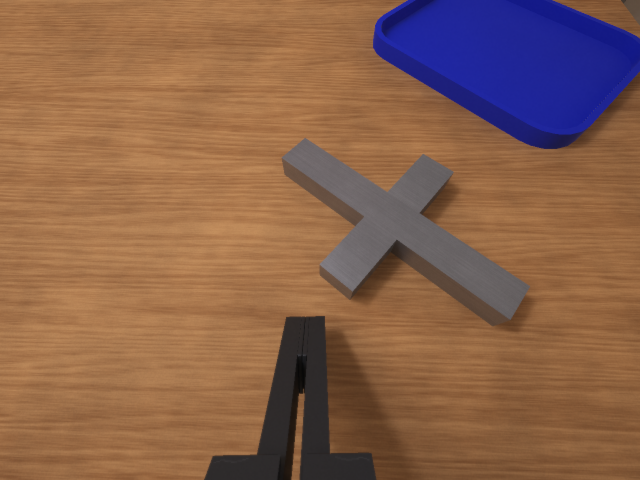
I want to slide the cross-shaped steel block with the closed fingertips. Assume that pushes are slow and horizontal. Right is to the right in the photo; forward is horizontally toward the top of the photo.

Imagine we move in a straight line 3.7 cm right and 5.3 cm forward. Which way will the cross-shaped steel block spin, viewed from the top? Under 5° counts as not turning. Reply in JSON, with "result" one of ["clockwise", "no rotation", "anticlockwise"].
{"result": "no rotation"}

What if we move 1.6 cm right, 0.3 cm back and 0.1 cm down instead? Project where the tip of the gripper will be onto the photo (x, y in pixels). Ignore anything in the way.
[335, 339]

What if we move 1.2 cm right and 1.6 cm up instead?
[328, 327]

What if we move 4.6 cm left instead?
[220, 333]
